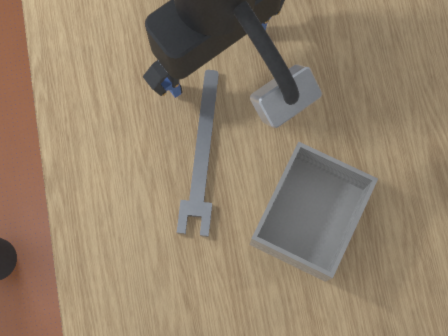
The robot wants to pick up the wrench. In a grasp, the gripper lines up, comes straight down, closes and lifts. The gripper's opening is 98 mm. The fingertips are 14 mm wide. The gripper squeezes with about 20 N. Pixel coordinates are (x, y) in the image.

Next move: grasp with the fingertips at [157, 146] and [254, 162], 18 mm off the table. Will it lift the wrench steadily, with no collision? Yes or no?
No
